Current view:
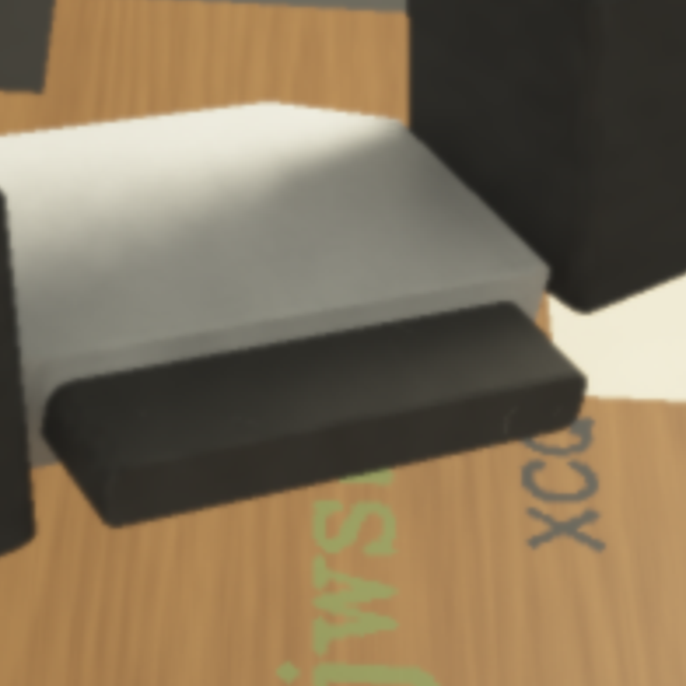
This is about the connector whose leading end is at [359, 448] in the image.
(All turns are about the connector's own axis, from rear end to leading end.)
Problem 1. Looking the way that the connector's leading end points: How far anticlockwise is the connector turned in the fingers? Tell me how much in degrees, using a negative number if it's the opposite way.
9.3

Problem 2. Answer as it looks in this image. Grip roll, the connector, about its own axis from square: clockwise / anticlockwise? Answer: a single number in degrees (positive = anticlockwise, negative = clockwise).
-9.3
